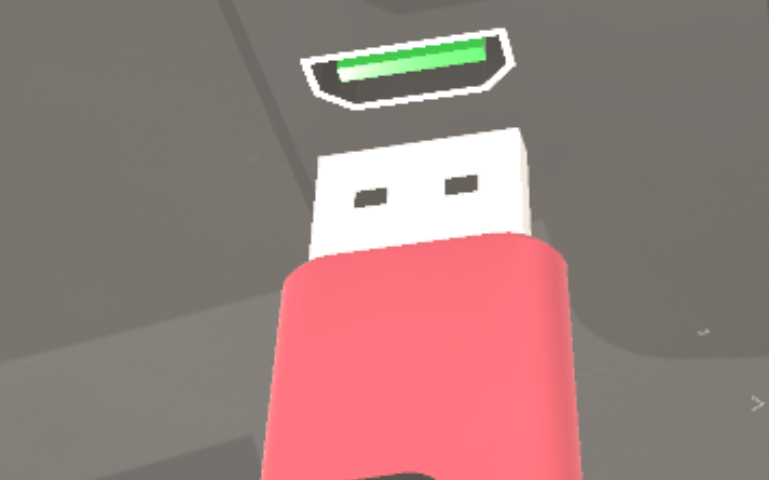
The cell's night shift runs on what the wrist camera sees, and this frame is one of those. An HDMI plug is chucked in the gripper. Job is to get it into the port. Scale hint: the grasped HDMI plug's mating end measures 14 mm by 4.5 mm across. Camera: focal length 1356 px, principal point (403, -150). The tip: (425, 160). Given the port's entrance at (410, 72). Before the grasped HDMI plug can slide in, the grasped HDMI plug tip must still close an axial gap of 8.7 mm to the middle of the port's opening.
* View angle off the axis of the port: 45°
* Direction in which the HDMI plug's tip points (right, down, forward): [0.03, -0.63, 0.78]
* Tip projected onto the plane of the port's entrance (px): (429, 69)
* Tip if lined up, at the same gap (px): (406, 162)
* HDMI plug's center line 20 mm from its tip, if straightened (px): (416, 430)
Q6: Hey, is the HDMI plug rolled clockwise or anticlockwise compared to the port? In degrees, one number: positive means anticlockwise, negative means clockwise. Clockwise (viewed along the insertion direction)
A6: 1
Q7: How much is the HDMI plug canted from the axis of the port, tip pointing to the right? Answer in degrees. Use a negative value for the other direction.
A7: -1
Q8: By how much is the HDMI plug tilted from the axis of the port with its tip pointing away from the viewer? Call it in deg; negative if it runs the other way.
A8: -3
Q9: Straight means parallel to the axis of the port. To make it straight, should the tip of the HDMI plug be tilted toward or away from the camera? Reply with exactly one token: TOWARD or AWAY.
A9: AWAY
